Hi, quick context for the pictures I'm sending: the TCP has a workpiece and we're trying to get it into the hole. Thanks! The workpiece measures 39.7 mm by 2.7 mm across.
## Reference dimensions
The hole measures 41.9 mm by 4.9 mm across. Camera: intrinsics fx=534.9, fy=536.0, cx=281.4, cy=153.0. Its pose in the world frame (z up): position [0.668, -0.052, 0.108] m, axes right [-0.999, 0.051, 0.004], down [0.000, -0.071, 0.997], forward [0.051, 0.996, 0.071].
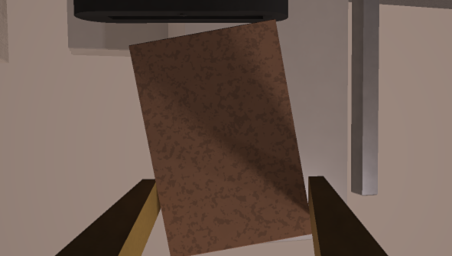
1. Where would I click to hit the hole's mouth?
[186, 17]
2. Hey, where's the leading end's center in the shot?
[202, 32]
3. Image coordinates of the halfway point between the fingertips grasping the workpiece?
[234, 190]
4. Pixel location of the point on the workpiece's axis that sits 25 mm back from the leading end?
[219, 124]
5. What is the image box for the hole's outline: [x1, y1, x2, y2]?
[107, 15, 263, 19]
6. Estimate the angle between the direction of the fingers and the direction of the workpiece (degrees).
73
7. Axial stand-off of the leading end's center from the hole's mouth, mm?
4.6 mm
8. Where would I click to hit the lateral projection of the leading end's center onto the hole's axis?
[186, 34]
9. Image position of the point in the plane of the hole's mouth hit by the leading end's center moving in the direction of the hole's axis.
[202, 15]
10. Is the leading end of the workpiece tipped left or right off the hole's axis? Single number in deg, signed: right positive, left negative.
-10
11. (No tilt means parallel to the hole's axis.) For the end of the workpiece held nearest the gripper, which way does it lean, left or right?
right
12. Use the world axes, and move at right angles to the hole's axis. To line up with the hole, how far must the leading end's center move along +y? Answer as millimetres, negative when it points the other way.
3.3
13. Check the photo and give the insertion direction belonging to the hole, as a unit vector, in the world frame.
[0.00, 0.00, -1.00]
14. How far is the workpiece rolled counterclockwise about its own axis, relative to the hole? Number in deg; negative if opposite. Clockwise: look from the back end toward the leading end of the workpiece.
0
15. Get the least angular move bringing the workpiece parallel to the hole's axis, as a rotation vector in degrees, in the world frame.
[1, 10, 0]
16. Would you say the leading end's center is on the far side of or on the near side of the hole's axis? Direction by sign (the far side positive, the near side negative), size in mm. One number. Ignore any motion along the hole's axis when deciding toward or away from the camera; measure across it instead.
-4.3
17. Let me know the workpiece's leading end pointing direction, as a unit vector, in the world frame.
[0.17, -0.01, -0.98]
